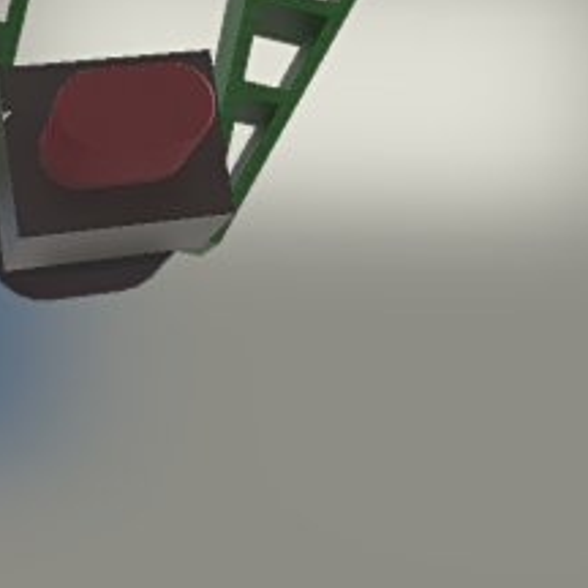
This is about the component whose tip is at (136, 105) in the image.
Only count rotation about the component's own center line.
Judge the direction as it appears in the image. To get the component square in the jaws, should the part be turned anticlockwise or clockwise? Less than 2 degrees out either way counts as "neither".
clockwise
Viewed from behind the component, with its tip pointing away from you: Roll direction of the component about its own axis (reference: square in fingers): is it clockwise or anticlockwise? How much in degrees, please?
19.3 degrees clockwise
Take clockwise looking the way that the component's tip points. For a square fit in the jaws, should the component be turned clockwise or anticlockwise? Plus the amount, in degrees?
19.3 degrees anticlockwise
